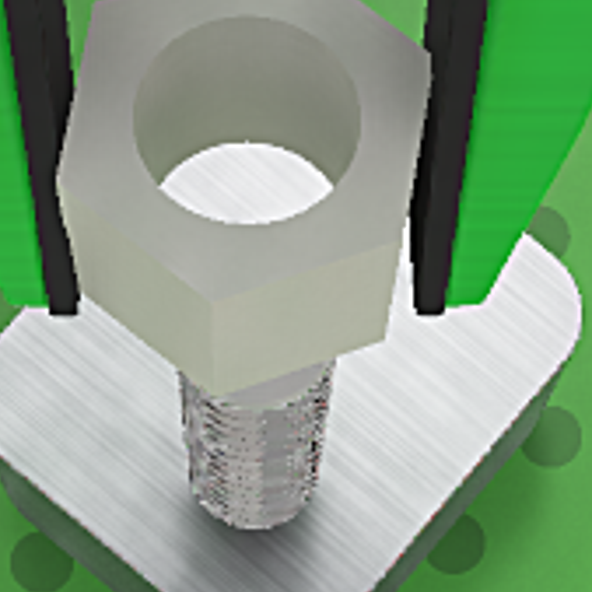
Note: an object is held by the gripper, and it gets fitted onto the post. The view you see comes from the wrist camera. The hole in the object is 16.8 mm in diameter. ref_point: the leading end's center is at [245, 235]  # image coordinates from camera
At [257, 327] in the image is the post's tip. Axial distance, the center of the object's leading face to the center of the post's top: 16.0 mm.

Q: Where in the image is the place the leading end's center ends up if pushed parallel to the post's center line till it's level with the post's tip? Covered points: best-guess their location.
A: [245, 326]
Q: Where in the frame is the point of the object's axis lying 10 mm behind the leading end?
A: [246, 152]
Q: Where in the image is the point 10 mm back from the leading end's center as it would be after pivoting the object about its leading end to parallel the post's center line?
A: [246, 164]
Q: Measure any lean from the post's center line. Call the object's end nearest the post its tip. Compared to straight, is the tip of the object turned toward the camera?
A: Yes
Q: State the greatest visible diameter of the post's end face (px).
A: 154 px
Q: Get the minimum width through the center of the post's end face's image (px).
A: 150 px
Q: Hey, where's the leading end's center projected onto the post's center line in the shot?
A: [258, 236]
